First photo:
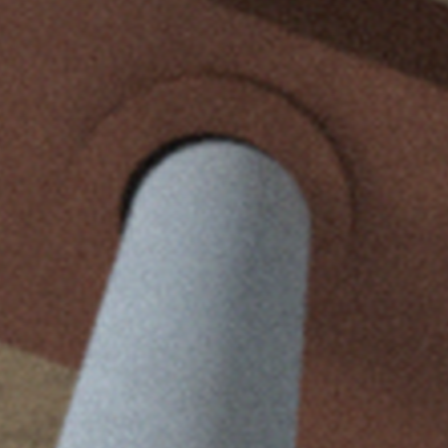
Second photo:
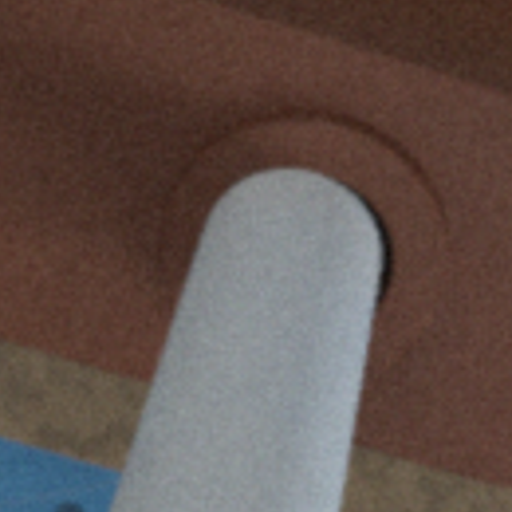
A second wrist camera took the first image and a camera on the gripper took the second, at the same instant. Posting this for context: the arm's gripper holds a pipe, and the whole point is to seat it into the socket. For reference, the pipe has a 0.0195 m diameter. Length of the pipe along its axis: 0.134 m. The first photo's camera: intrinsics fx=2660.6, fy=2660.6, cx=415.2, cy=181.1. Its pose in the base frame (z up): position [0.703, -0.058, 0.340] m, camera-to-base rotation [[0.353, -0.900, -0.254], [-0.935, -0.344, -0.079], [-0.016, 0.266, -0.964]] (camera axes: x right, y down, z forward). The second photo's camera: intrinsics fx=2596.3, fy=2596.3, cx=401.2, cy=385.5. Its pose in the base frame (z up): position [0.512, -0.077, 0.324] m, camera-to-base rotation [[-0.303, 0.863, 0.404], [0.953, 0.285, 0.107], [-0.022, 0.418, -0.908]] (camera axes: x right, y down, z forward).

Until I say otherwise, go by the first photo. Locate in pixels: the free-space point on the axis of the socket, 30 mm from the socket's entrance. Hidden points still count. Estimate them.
[181, 305]

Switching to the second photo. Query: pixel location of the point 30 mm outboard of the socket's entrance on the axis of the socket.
[285, 372]

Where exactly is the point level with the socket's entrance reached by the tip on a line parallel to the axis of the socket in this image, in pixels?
[291, 251]

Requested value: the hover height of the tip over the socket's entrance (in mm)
0.5

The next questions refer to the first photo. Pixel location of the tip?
[220, 229]

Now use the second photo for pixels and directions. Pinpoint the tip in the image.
[291, 253]

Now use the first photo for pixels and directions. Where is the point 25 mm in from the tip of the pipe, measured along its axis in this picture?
[207, 297]

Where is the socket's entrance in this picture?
[209, 220]

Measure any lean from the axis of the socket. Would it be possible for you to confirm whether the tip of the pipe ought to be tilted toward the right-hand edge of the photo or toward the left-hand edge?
It ought to be tilted toward the right-hand edge.

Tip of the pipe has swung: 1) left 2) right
1

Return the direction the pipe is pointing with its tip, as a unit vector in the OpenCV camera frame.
[-0.02, -0.25, 0.97]

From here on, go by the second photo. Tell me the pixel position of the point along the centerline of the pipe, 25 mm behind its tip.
[267, 348]

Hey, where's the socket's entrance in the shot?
[303, 259]

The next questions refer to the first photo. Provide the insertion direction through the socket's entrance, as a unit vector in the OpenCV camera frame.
[0.02, -0.27, 0.96]

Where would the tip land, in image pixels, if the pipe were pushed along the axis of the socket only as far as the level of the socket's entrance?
[220, 228]
